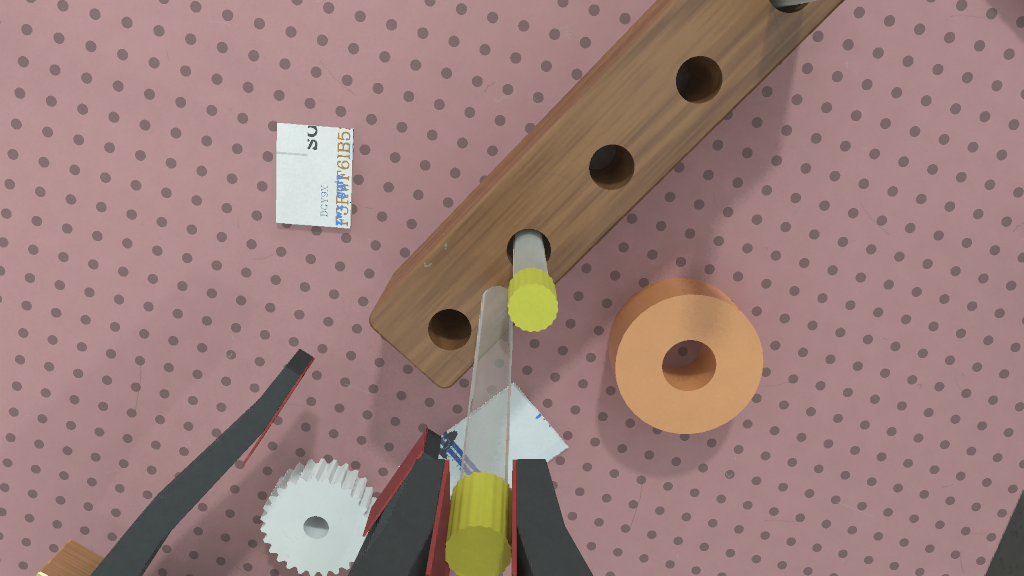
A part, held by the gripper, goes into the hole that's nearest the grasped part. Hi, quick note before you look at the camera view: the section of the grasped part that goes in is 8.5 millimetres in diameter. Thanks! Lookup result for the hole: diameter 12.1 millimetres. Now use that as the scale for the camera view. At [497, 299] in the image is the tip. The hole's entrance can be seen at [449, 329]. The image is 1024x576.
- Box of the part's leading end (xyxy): [483, 286, 512, 312]
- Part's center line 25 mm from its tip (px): [494, 340]
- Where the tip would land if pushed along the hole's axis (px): [498, 289]
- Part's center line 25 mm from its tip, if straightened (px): [495, 327]

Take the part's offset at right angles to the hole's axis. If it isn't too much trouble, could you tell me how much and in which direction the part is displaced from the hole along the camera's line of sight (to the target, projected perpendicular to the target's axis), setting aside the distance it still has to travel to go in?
13.8 mm toward the camera

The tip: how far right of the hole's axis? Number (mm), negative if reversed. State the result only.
11.6

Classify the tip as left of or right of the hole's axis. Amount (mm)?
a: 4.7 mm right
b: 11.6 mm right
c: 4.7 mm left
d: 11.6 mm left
b

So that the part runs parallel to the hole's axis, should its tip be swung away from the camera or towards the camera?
Away

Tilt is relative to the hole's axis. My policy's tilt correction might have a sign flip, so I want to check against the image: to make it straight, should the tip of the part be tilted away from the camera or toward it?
The tip should be tilted away from the camera.
